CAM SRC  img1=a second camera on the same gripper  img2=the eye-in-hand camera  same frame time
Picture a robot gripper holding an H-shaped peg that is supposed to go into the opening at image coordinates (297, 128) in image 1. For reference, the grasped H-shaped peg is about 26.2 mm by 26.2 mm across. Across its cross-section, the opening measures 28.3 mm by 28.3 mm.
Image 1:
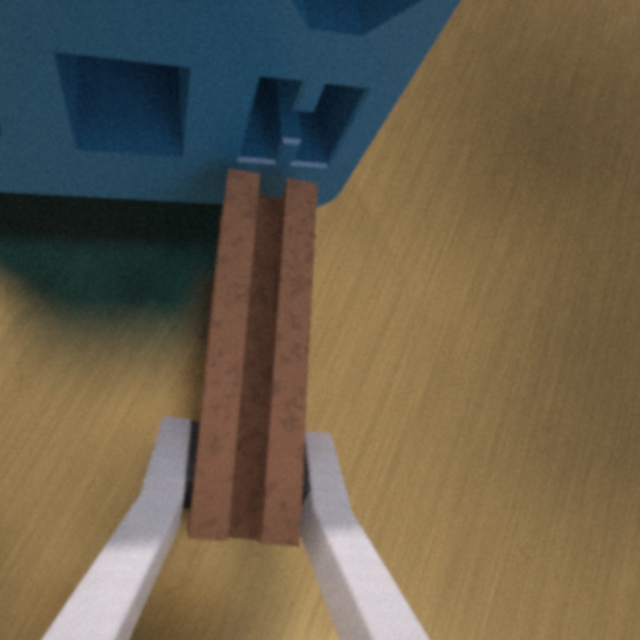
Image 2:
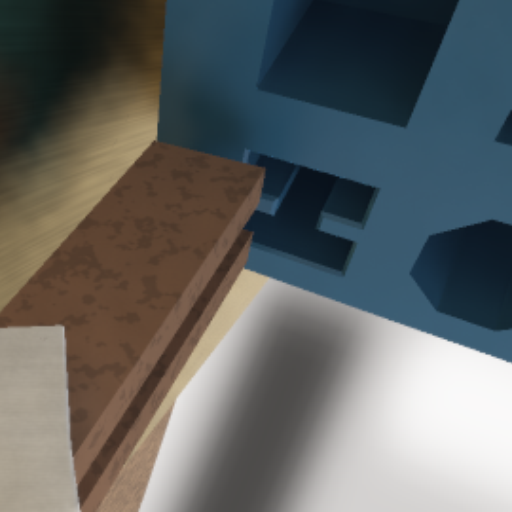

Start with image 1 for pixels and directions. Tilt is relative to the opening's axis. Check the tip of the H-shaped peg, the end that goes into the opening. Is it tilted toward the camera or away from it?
Away from it
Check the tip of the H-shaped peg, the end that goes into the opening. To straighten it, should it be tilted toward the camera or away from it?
Toward the camera
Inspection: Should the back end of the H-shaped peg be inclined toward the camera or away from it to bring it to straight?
The back end should be inclined 3° away from the camera.
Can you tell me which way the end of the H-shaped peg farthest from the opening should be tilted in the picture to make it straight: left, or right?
Right
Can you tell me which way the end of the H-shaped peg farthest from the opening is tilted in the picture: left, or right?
Left
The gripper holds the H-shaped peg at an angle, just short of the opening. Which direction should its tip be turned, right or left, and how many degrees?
Left, 9 degrees
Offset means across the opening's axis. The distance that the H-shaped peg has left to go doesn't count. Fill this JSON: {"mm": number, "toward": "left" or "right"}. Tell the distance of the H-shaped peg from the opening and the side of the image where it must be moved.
{"mm": 12, "toward": "right"}
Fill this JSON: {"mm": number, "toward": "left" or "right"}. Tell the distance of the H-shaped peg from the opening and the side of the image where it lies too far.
{"mm": 12, "toward": "left"}
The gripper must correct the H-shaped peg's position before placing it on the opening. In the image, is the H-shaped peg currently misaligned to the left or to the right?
To the left
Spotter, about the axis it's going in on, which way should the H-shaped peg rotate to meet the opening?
Clockwise
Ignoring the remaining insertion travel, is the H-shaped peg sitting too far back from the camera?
Yes.
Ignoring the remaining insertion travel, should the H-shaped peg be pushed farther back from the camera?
No.
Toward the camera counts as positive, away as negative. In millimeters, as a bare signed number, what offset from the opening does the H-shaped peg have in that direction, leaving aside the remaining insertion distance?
-17
